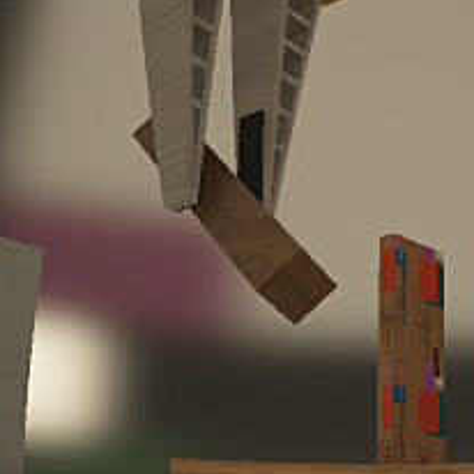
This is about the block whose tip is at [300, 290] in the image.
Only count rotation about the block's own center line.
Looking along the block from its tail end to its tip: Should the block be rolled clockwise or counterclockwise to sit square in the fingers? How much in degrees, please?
Clockwise, 16.7 degrees

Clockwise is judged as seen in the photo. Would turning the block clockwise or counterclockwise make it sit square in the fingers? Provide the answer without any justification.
Counterclockwise

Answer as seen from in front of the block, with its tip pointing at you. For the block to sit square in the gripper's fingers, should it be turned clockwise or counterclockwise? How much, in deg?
Counterclockwise, 16.7 degrees

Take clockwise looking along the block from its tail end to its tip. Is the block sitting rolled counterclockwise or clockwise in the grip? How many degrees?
Counterclockwise, 16.7 degrees
